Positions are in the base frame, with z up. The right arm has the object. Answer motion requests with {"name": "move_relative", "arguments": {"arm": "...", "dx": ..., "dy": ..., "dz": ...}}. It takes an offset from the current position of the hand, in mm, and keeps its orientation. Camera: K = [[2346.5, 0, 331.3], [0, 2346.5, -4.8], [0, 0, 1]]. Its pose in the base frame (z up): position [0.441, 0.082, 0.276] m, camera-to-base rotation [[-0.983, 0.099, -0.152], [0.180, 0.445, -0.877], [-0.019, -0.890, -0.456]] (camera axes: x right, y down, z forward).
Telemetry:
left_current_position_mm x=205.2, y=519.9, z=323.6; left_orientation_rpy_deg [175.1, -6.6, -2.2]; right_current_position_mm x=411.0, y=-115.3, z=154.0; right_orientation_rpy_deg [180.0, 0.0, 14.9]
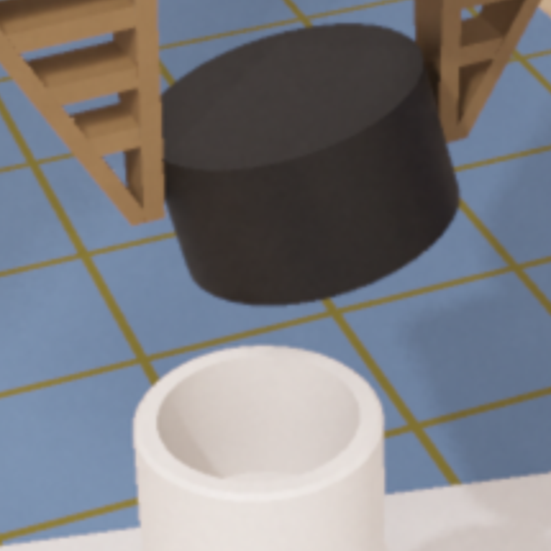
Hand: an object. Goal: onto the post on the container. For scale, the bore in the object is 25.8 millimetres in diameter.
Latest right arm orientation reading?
[180.0, 0.0, 14.9]
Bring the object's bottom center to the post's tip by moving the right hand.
{"name": "move_relative", "arguments": {"arm": "right", "dx": 8.8, "dy": 11.2, "dz": -13.7}}
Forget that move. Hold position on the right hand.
{"name": "move_relative", "arguments": {"arm": "right", "dx": 0.0, "dy": 0.0, "dz": 0.0}}
